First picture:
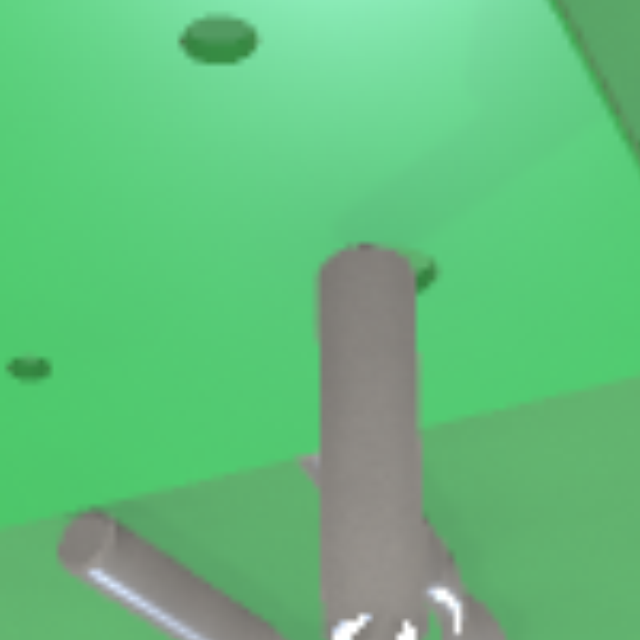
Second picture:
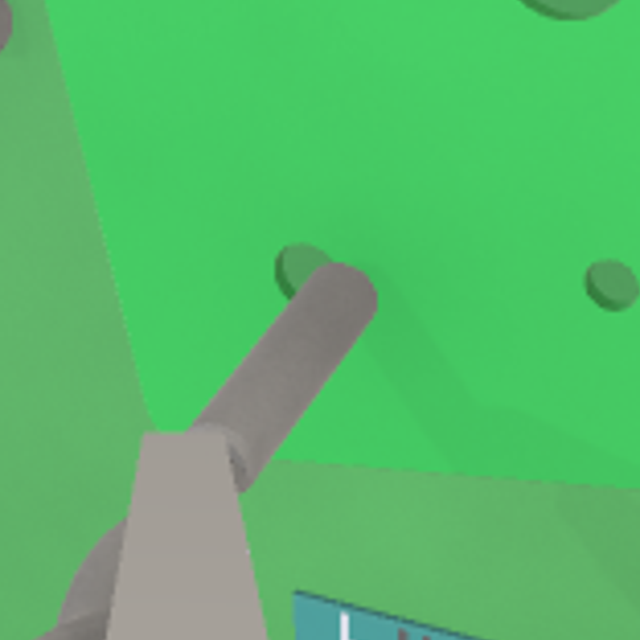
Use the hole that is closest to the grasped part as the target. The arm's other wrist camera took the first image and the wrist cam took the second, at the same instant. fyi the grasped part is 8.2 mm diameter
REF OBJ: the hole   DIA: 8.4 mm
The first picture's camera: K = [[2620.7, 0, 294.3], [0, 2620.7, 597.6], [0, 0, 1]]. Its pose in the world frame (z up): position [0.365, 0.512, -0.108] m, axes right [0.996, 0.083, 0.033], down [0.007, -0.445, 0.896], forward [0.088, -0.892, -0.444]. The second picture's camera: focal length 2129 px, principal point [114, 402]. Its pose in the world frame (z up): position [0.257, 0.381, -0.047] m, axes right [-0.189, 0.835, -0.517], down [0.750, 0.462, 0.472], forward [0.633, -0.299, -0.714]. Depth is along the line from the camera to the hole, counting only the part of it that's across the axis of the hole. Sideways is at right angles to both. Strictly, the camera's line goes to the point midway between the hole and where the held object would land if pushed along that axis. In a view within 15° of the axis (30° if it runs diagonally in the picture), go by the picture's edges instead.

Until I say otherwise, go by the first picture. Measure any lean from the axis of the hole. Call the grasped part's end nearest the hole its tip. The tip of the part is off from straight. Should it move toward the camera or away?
toward
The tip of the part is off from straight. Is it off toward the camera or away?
away
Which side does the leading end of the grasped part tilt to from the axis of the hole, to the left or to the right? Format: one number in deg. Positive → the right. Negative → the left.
1
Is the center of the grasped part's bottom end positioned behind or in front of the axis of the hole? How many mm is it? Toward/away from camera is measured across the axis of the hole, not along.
in front, 6 mm
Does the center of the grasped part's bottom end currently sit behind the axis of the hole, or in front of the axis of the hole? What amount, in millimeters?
in front, 6 mm
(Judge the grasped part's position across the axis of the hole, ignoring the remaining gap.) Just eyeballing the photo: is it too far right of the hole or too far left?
It's too far left.
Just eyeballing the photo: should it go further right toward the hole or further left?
It should go further right.
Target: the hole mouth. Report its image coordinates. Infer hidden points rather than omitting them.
[389, 274]
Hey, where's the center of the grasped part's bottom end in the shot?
[365, 269]
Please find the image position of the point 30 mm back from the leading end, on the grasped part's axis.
[373, 567]
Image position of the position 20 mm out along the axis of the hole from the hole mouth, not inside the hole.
[401, 474]
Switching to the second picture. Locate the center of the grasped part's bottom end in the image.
[344, 293]
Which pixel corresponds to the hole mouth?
[307, 277]
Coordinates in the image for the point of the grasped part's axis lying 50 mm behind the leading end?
[156, 540]
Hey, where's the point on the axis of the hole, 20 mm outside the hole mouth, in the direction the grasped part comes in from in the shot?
[221, 359]
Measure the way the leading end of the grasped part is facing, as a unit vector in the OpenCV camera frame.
[0.43, -0.49, 0.76]
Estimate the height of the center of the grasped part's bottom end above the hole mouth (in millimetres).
3 mm
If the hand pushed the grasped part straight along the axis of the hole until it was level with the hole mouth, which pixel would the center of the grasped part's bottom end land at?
[358, 279]
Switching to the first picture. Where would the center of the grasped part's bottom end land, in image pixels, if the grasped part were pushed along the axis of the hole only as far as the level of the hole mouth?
[364, 236]
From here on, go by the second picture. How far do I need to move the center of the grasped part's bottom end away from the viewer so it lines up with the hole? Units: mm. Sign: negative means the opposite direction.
5
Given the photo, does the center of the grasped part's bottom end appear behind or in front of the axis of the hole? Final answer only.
in front
